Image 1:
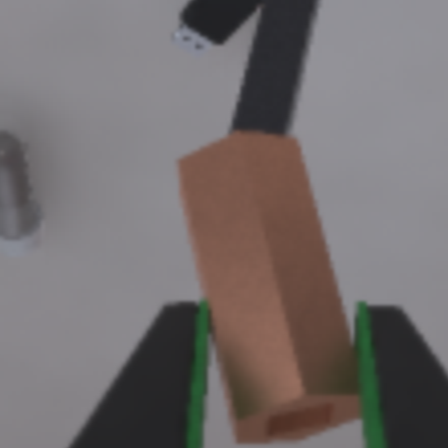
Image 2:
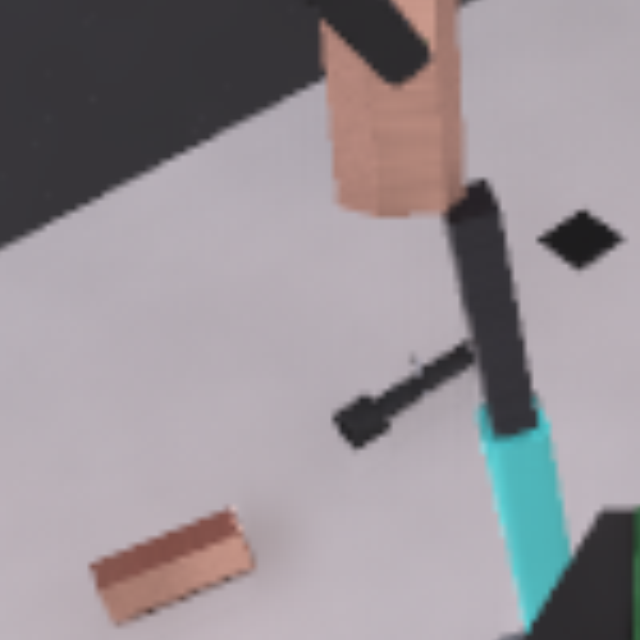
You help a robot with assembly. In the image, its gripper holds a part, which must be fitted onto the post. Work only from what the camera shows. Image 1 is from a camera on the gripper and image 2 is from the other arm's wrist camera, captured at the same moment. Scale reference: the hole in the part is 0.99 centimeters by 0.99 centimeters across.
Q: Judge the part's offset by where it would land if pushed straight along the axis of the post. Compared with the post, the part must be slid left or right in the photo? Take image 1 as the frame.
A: Right
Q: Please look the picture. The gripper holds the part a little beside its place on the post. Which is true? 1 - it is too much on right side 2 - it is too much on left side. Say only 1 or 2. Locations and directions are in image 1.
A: 2
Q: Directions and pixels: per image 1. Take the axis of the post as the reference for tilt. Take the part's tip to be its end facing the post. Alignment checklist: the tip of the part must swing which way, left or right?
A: right
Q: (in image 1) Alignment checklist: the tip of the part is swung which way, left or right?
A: left
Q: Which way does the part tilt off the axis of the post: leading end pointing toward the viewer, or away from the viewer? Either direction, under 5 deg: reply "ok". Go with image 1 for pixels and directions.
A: Toward
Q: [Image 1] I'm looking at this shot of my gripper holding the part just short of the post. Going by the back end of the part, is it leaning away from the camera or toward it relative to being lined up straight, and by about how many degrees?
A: Away from the camera, 9°
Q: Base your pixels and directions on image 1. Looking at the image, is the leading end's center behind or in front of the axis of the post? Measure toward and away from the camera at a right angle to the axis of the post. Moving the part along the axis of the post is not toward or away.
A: In front
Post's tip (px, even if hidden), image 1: (247, 187)
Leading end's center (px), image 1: (236, 164)
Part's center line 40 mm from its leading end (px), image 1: (294, 397)
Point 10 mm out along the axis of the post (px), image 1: (236, 233)
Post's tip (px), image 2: (468, 201)
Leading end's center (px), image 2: (402, 201)
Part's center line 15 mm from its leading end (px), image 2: (396, 113)
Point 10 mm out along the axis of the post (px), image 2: (459, 156)
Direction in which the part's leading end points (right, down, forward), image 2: [-0.01, 0.90, 0.43]
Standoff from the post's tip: 4.8 mm
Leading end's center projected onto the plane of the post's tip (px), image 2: (407, 222)
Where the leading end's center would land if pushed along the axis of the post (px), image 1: (242, 142)
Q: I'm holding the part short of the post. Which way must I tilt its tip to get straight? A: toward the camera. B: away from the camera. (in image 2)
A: B
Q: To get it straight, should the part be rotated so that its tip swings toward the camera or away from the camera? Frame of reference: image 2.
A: Away from the camera
